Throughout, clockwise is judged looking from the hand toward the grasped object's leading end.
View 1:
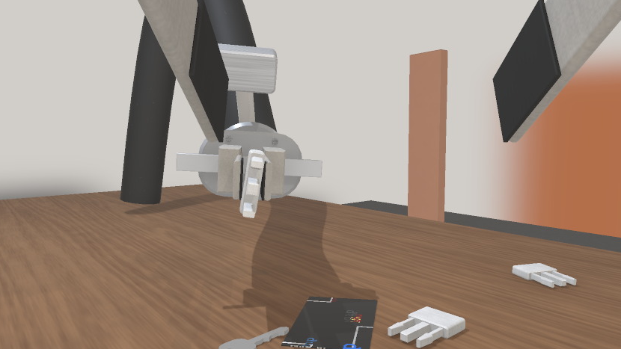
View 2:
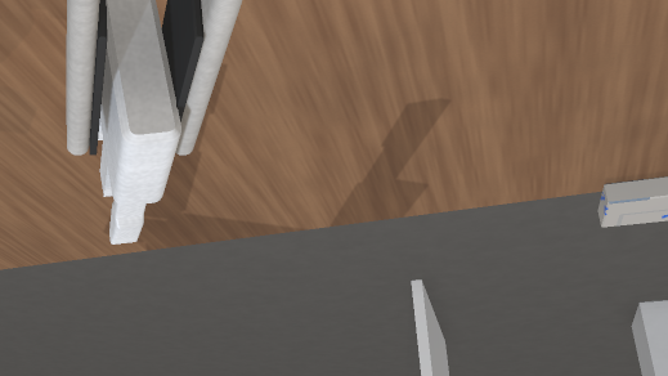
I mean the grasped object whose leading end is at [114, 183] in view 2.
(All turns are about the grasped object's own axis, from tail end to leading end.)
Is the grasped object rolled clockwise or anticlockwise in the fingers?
anticlockwise
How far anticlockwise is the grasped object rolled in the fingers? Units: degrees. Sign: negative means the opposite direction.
7
